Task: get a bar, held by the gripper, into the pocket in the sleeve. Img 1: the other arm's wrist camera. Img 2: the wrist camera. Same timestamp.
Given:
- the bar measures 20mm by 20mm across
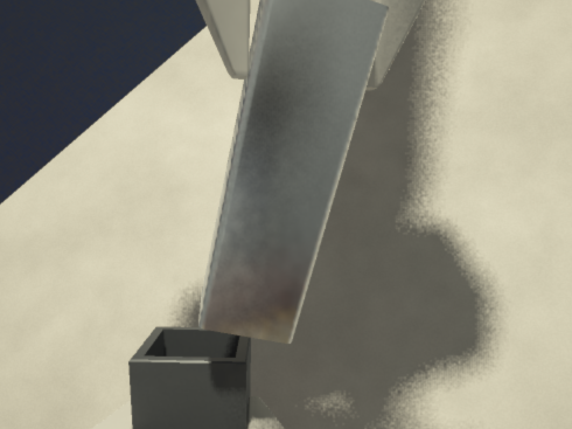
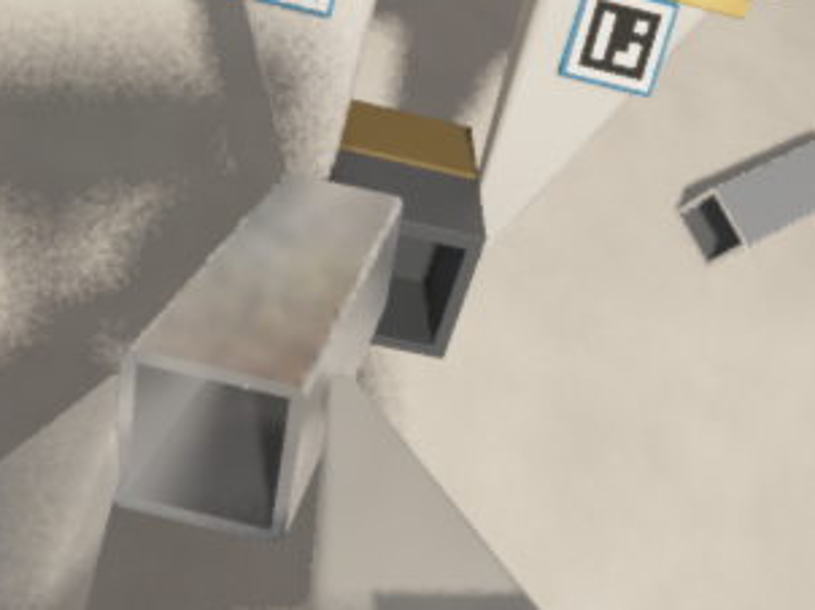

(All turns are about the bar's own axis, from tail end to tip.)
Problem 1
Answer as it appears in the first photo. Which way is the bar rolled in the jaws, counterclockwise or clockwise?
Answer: Clockwise
